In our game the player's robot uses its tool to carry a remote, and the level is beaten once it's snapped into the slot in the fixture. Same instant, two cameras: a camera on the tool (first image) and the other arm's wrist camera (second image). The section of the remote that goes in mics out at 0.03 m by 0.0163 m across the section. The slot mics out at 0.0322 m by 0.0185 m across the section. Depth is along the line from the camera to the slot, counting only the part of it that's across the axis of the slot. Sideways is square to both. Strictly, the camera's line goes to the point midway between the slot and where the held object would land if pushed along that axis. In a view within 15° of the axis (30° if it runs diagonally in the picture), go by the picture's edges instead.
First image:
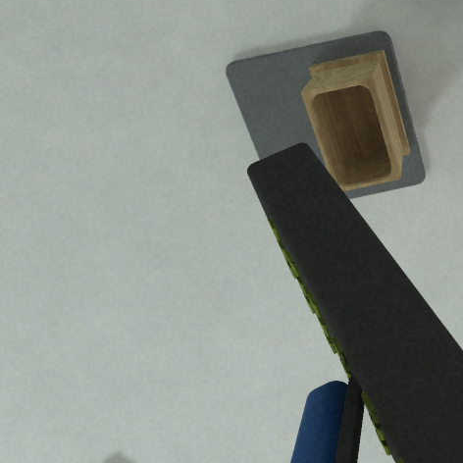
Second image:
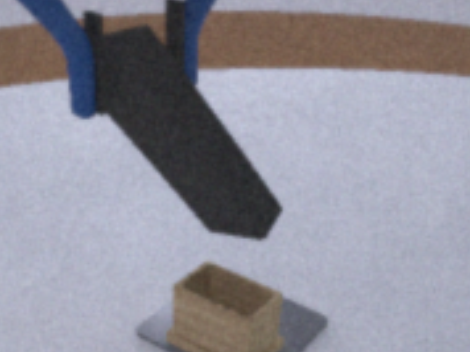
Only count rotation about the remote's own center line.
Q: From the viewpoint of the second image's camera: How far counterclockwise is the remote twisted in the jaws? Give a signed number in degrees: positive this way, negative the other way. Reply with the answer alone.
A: 6.1
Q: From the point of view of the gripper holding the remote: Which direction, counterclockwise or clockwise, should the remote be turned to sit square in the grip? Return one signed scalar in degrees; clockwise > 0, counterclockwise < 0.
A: 6.1
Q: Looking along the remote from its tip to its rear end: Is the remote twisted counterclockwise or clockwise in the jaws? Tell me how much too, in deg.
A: Clockwise, 6.1°
